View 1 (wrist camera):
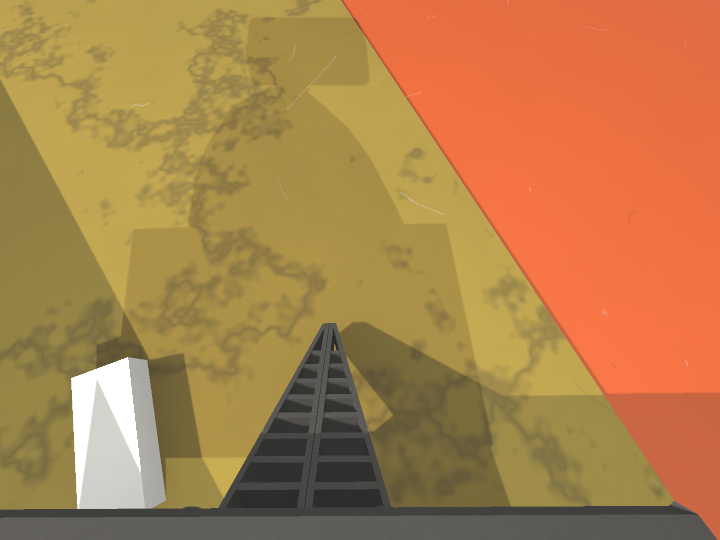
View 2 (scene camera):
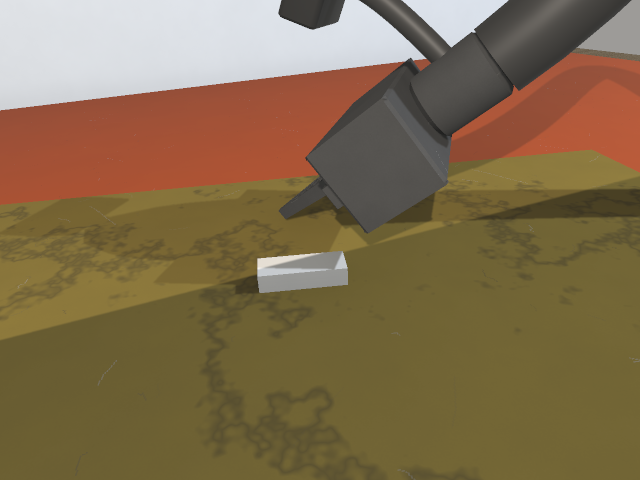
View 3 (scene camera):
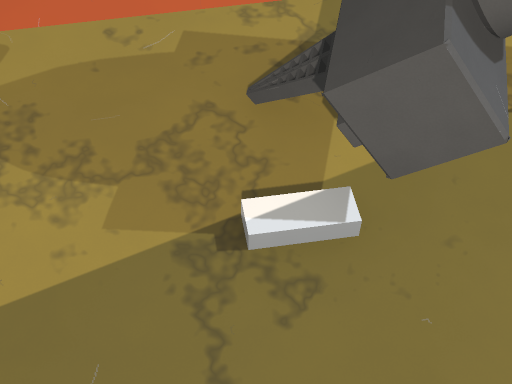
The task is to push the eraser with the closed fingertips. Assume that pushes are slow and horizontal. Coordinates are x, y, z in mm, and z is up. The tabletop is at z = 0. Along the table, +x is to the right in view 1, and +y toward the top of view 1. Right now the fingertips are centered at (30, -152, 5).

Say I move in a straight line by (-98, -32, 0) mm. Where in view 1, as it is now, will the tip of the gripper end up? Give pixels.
(67, 417)

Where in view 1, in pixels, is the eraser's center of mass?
(117, 438)

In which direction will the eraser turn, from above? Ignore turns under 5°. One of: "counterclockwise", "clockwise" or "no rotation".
counterclockwise

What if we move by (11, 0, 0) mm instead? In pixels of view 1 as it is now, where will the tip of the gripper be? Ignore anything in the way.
(357, 330)
